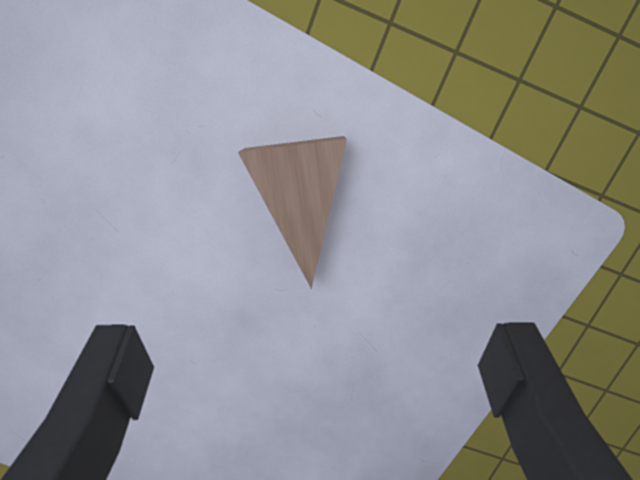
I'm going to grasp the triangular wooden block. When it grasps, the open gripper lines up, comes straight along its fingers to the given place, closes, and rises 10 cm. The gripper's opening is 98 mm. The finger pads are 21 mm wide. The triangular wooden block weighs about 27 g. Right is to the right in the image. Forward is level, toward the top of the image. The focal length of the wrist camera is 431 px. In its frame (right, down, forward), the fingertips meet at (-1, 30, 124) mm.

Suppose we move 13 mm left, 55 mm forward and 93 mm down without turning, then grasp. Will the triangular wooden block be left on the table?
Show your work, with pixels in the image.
Open fingertips: (178, 130) and (393, 129)
Their height above the table: 32 mm
Way in: clear.
Between the pads: nothing. They close 6 mm short of it.
Answer: Yes
